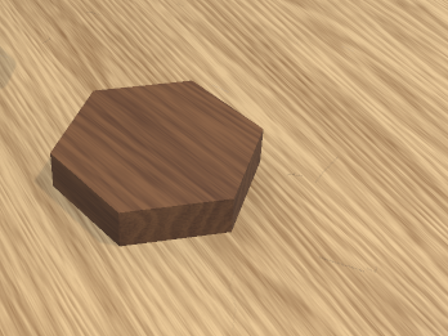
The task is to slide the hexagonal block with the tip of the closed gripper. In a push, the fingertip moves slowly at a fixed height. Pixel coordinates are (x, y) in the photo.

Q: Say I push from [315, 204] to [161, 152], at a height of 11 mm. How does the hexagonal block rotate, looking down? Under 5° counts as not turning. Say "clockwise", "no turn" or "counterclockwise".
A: no turn
